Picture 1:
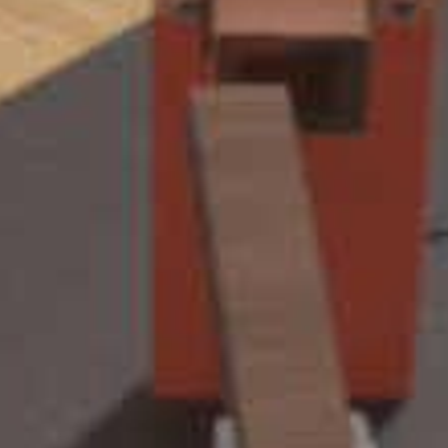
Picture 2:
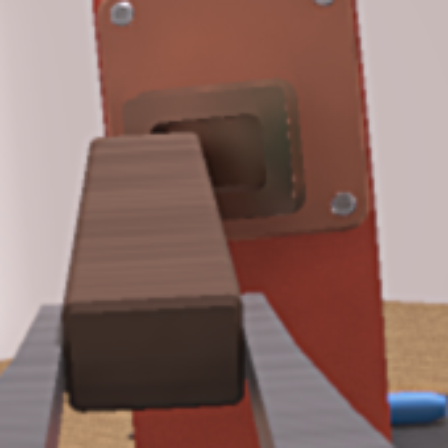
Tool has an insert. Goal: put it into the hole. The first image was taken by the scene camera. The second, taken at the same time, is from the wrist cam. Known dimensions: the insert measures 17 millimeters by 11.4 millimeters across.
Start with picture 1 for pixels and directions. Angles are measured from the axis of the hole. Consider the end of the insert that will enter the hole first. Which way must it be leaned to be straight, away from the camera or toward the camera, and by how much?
Away from the camera, 12°
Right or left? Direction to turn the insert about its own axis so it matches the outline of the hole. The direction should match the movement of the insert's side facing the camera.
Left
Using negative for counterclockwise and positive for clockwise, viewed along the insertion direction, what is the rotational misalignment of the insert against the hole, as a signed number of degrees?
+3°
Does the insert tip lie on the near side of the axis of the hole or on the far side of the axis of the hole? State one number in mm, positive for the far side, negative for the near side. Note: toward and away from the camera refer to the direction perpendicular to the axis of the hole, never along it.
0.5
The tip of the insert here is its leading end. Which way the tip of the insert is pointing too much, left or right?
It points too much to the left.
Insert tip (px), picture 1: (234, 106)
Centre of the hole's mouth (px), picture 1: (291, 84)
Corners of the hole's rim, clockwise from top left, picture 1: (239, 54), (345, 54), (342, 114), (237, 113)
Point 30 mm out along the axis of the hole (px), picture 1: (296, 192)
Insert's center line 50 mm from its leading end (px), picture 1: (274, 342)
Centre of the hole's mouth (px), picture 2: (208, 156)
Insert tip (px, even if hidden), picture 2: (145, 169)
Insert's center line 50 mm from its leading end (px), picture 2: (150, 268)
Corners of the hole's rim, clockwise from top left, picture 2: (149, 123), (260, 113), (267, 189), (156, 199)
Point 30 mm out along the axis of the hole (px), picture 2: (192, 163)
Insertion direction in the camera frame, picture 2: [0.15, -0.05, 0.99]
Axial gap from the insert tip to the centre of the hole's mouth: 5.1 mm
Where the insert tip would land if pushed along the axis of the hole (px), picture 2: (149, 168)
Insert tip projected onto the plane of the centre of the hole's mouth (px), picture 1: (234, 89)
